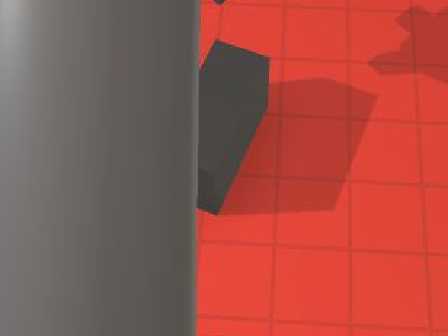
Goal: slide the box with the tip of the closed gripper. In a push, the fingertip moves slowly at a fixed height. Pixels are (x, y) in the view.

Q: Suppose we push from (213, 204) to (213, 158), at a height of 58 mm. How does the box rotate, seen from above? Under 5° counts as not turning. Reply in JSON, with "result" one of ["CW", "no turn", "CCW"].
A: {"result": "no turn"}
